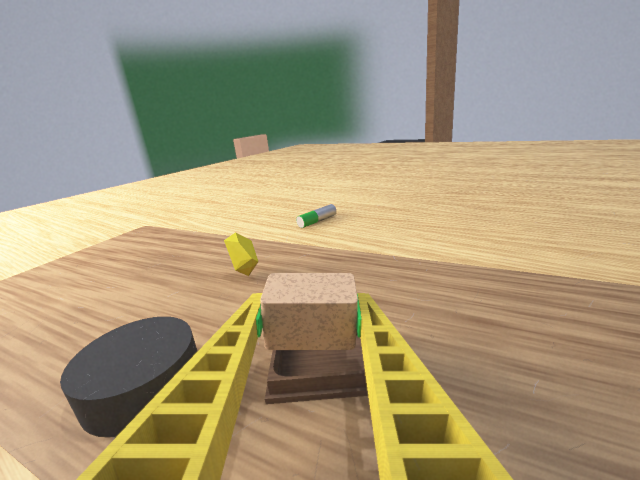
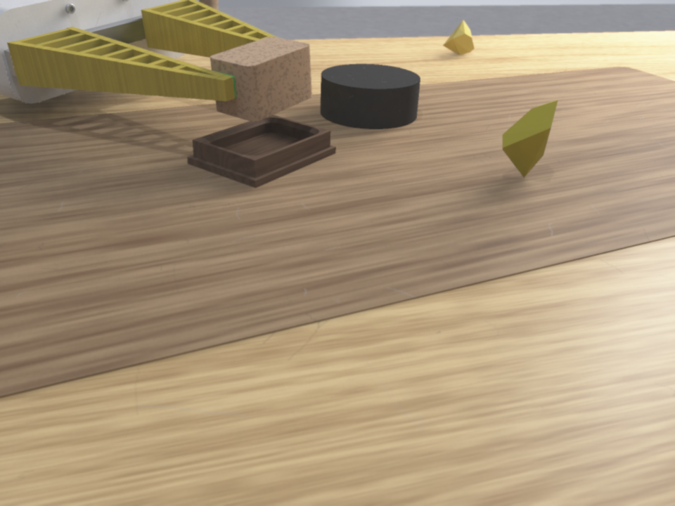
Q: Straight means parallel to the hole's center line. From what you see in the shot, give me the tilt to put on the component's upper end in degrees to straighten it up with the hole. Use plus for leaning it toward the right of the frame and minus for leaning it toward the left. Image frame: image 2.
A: 3.9°
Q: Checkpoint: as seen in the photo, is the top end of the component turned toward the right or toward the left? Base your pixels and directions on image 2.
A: left
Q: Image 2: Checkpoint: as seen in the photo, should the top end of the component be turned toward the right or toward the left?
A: right
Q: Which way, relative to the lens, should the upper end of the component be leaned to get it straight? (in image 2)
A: Away from the lens
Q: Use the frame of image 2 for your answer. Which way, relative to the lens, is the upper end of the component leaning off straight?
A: Toward the lens
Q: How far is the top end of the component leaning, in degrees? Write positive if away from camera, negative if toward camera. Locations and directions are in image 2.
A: -3.3°
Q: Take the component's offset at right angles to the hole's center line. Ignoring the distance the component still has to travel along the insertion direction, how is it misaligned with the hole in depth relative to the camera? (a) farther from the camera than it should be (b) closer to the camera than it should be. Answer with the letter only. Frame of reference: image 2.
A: a
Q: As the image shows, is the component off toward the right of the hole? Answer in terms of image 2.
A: Yes
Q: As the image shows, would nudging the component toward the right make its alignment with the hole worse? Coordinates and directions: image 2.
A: Yes
